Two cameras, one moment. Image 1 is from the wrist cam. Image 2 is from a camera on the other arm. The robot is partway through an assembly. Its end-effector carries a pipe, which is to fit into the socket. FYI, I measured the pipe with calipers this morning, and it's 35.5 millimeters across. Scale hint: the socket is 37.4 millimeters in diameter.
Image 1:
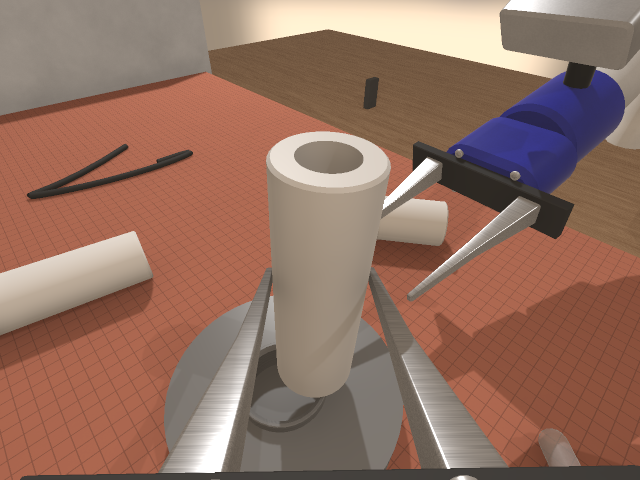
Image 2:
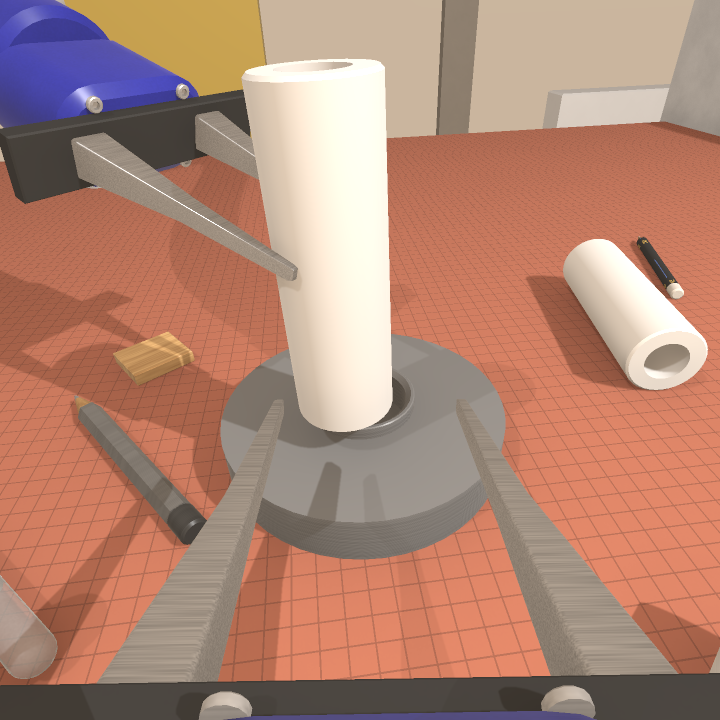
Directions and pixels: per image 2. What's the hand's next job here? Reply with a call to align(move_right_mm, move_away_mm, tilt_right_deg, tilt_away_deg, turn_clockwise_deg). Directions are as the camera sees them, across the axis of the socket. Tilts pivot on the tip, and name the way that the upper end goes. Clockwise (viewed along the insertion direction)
align(6.2, 14.9, 1, 1, 0)
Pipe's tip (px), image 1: (314, 361)
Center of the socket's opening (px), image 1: (282, 379)
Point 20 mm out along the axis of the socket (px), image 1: (280, 357)
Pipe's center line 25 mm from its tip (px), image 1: (316, 330)
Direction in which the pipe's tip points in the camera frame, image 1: [-0.04, 0.76, 0.65]
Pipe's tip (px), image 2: (345, 398)
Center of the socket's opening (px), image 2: (361, 392)
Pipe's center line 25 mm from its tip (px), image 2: (340, 344)
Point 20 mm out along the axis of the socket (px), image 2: (359, 352)
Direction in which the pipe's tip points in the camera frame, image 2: [0.05, 0.80, 0.60]
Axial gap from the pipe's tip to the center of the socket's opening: 9.2 mm
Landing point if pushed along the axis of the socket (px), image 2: (347, 417)
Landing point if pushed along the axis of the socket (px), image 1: (313, 371)
